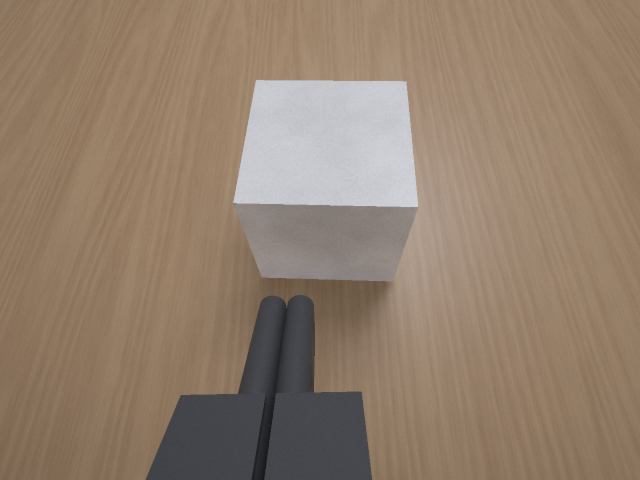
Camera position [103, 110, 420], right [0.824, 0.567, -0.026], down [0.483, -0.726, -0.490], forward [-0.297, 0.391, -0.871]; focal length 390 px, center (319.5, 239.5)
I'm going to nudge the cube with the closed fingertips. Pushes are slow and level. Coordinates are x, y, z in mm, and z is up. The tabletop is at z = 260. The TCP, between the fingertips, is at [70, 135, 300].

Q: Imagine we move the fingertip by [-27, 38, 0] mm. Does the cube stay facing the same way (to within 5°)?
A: No

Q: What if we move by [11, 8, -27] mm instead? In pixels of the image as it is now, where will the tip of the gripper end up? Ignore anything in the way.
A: [331, 340]

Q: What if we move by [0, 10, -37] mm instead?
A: [311, 326]

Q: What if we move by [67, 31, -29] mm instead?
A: [493, 374]

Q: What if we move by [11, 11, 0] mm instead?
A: [335, 307]
